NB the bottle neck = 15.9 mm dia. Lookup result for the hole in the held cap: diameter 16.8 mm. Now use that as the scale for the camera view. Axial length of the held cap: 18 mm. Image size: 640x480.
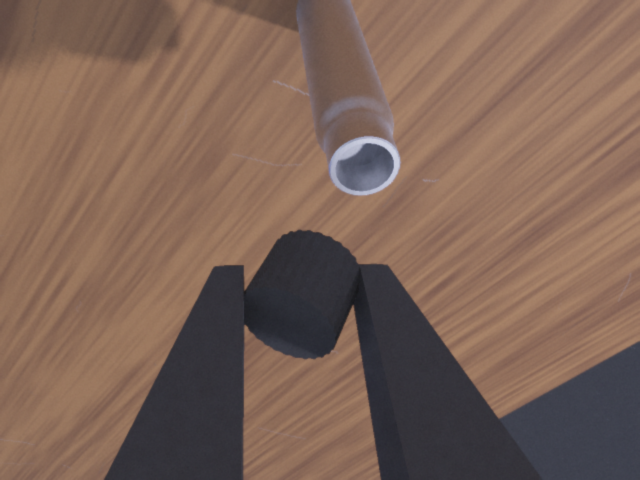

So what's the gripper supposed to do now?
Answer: Swing the held cap's rear end 26 deg right and 5 deg away from the camera, pivoting on its leading end. Shift the held cap 14.7 mm right and 18.4 mm towards the camera. Then slide it straight on.
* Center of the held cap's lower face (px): (316, 266)
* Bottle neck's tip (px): (364, 168)
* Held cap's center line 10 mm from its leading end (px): (300, 297)
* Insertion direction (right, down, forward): [-0.09, -0.69, 0.72]
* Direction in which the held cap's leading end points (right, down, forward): [0.35, -0.64, 0.68]
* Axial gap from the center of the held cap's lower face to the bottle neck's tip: 9.5 mm
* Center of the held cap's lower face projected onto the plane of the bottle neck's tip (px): (313, 238)
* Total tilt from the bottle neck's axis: 26 deg
